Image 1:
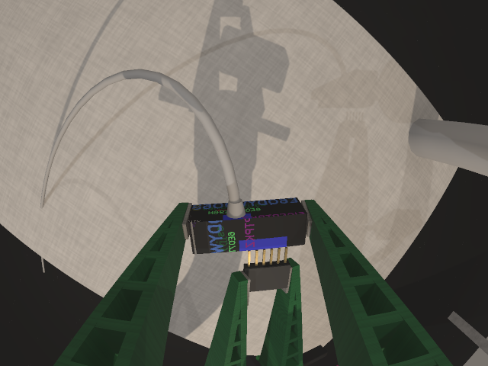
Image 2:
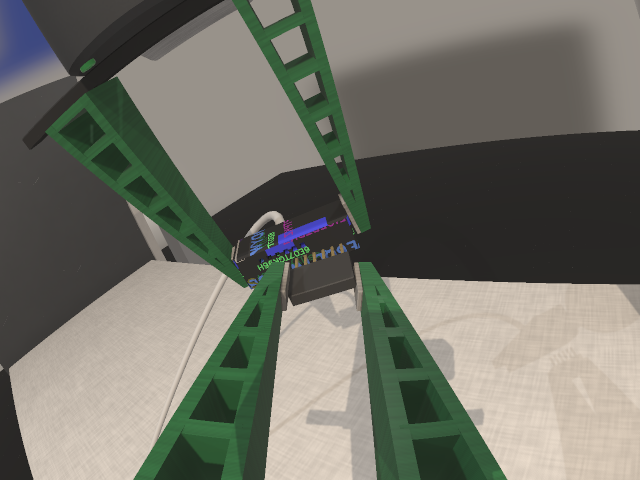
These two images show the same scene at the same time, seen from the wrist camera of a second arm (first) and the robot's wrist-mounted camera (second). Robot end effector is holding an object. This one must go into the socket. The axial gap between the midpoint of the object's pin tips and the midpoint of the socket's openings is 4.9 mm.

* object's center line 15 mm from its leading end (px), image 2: (321, 275)
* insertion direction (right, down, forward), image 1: [-0.04, -0.93, -0.36]
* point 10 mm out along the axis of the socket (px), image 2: (282, 267)
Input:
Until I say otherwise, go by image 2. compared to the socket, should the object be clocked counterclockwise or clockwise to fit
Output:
counterclockwise
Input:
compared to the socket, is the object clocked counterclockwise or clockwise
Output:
clockwise
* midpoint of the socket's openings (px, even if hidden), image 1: (237, 246)
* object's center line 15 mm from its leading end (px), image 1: (266, 274)
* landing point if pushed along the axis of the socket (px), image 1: (268, 240)
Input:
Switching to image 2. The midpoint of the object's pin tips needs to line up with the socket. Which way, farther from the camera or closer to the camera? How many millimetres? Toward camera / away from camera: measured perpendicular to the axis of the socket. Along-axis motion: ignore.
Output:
1.9 mm farther
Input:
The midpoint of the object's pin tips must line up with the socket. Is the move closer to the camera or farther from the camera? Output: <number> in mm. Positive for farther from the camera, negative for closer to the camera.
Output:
1.9
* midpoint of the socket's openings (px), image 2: (281, 253)
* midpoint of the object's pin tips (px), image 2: (318, 251)
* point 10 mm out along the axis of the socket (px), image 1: (238, 263)
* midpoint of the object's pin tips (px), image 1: (268, 249)
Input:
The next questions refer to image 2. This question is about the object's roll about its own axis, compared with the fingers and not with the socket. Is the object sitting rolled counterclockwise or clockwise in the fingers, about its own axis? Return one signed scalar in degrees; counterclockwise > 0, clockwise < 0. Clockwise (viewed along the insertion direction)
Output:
18.9
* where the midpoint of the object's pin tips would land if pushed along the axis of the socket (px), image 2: (317, 245)
